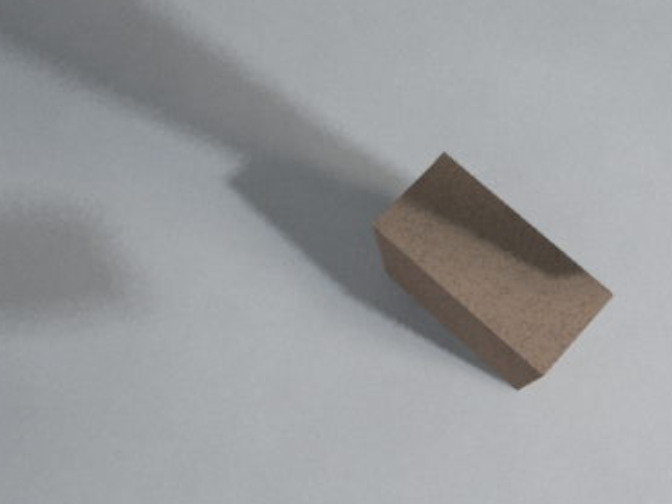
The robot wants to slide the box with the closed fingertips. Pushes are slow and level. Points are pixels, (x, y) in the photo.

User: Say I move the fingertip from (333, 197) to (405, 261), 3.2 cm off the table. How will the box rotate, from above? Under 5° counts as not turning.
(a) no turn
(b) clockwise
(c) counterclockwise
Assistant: c
